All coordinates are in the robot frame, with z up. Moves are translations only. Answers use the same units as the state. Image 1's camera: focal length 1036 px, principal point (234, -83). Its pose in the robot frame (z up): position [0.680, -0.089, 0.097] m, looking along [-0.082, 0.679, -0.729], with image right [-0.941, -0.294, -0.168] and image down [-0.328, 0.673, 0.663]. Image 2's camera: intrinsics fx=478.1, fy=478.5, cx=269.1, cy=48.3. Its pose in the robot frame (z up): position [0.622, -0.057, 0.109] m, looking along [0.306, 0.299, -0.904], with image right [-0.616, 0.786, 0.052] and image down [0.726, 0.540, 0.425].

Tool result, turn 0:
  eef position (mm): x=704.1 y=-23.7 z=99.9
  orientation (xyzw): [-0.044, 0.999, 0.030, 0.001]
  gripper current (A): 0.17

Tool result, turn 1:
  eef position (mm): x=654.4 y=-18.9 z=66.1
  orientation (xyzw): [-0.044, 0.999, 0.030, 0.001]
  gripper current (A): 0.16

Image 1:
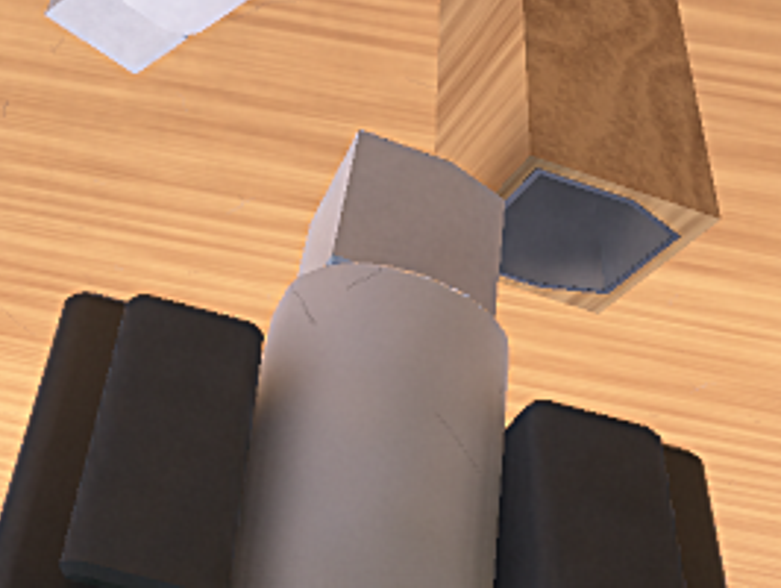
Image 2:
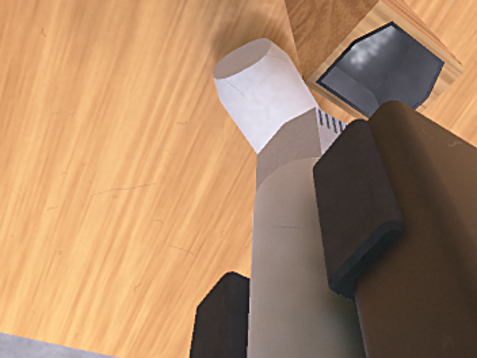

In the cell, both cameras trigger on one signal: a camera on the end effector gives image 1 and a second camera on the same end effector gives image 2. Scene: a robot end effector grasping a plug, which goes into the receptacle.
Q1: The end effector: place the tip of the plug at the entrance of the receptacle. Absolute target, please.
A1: x=639.3 y=-17.8 z=63.9
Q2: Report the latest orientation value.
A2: [-0.044, 0.999, 0.030, 0.001]
